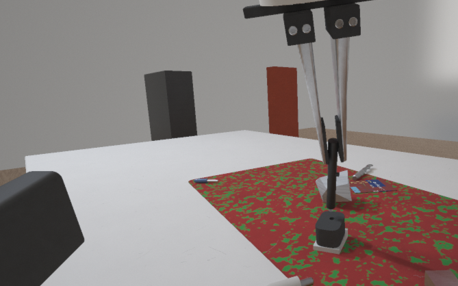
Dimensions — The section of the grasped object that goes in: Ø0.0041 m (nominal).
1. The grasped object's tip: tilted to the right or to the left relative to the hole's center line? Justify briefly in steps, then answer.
Tip at (330,210)
50 mm back along its center line: (332,165)
If it were straight, that would be at (328,159)
The difference has a component of 3.9 px to the right
At about 1.18 px/mm, that's 3.9 / 1.18 = 3.3 mm
Its rear end leans asin(3.3 / 50) = 4° that way, so its tip points to the left
So: left
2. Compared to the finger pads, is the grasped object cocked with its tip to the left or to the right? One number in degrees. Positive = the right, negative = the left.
-7
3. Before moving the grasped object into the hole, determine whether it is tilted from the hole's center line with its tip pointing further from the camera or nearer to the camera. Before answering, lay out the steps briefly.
If it were straight, the grasped object would be seen about 59° from end-on
It's seen about 46° from end-on
Its rear end leans 59 - 46 = 13° nearer to the camera, so its tip points further from the camera
So: further
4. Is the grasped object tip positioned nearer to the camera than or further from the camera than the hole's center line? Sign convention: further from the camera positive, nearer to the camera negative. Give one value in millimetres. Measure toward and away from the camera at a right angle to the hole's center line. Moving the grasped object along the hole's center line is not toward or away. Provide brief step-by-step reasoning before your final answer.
Tip at (330,210), hole at (331,218)
Gap along the axis ≈ 8.0 mm
Pushed straight in, it lands at (331,217)
Its miss has a component of 0.8 px further from the camera
Scale that way ≈ 0.59 px/mm
Offset = 0.8 / 0.59 = 1.4 mm
So: 1.4
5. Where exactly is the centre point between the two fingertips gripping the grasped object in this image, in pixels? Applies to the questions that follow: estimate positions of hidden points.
(333,158)
